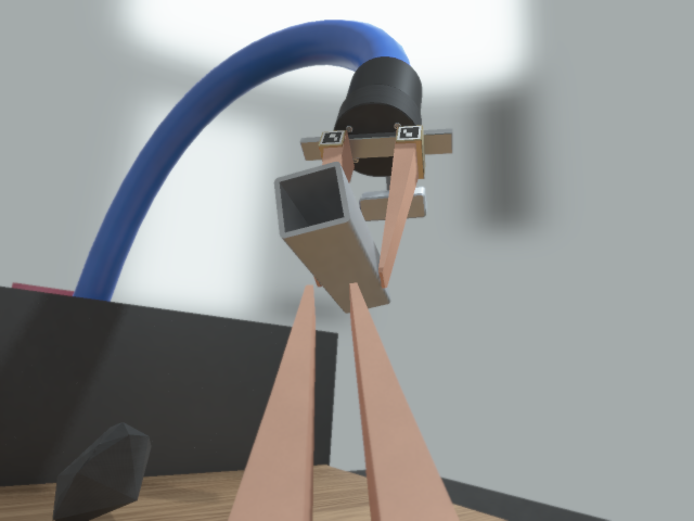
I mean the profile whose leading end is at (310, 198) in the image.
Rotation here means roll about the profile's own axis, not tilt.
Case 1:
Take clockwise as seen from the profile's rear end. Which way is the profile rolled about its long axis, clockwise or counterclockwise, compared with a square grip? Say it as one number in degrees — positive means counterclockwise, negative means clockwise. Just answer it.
-15

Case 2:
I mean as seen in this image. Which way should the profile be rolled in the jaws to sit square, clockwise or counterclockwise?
clockwise

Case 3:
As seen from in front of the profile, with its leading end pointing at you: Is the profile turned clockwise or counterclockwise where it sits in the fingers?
counterclockwise

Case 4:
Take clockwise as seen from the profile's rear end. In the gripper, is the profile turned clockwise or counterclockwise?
clockwise
